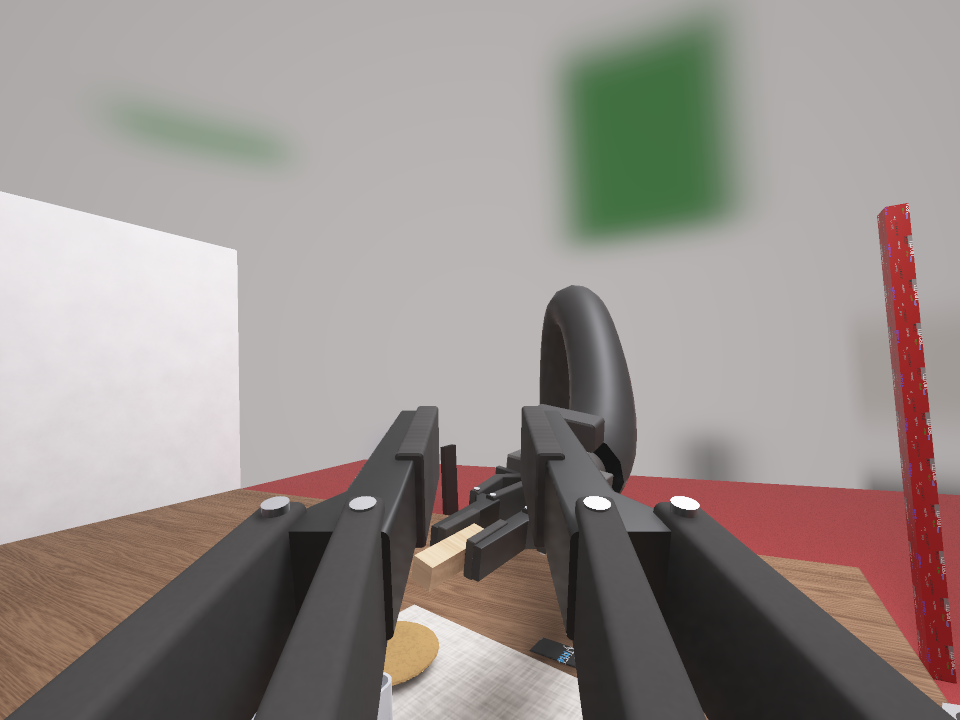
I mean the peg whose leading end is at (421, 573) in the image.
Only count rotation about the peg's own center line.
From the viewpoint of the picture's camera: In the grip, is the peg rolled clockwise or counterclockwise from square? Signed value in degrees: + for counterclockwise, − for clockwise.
-5
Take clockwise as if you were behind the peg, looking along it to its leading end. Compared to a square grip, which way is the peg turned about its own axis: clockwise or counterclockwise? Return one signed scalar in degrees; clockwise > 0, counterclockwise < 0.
-5
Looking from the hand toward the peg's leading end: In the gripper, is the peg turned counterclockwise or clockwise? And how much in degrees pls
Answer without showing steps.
5 degrees counterclockwise
